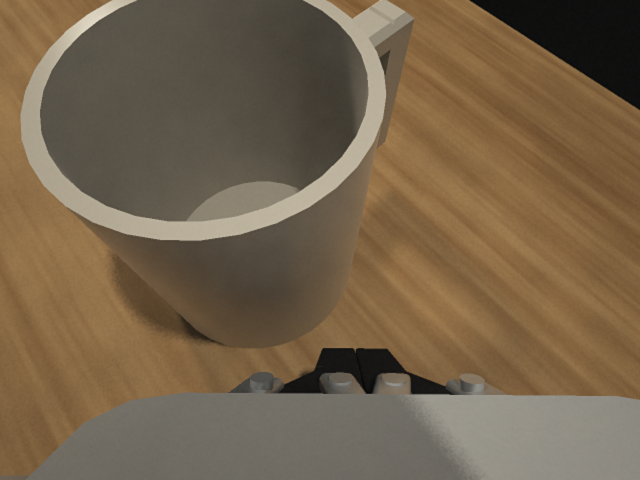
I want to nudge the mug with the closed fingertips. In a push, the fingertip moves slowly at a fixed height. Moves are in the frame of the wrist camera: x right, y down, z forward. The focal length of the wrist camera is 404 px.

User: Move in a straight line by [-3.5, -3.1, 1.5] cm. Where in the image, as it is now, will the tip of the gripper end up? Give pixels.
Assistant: [229, 261]

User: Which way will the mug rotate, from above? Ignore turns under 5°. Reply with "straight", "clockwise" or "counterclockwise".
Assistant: clockwise

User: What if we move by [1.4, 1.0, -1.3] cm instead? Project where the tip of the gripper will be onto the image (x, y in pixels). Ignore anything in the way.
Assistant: [424, 454]
